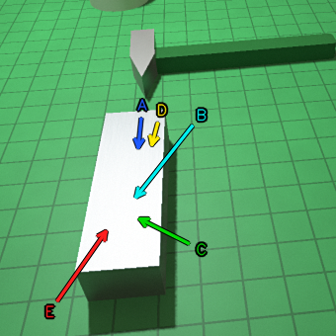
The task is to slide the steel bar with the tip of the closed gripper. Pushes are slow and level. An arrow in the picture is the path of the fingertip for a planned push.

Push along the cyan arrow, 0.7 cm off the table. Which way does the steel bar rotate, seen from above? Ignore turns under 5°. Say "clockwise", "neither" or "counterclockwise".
counterclockwise
